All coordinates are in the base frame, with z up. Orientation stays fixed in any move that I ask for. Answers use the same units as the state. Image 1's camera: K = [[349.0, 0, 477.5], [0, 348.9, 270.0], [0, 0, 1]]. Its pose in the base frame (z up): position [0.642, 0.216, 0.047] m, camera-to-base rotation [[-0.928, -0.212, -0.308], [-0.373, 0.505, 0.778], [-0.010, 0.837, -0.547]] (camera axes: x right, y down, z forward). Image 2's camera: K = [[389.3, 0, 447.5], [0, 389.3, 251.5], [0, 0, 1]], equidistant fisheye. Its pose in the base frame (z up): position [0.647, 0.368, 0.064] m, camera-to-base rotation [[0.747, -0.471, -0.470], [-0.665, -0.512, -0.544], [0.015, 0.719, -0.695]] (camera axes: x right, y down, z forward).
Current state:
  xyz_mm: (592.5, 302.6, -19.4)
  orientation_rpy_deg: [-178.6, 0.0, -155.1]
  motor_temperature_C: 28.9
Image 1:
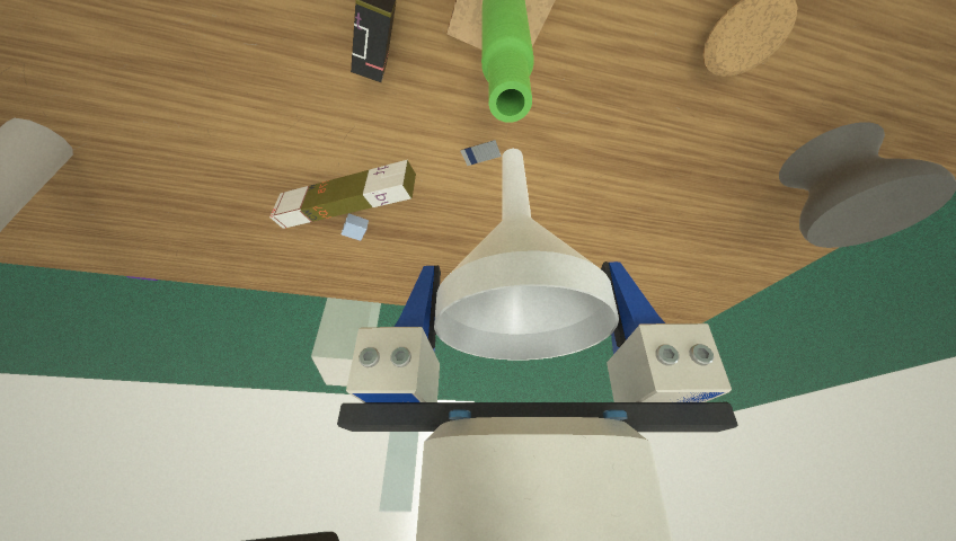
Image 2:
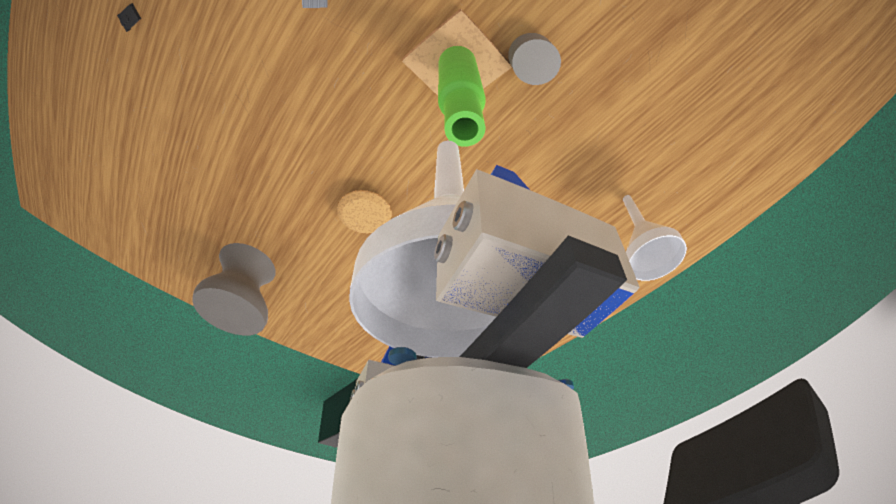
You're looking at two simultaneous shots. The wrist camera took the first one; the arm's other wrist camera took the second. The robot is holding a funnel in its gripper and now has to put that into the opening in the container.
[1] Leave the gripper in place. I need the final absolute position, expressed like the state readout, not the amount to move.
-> (592.5, 302.6, -19.4)
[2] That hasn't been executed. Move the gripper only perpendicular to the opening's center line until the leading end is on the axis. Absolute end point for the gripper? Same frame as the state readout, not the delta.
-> (596.4, 294.2, -19.4)
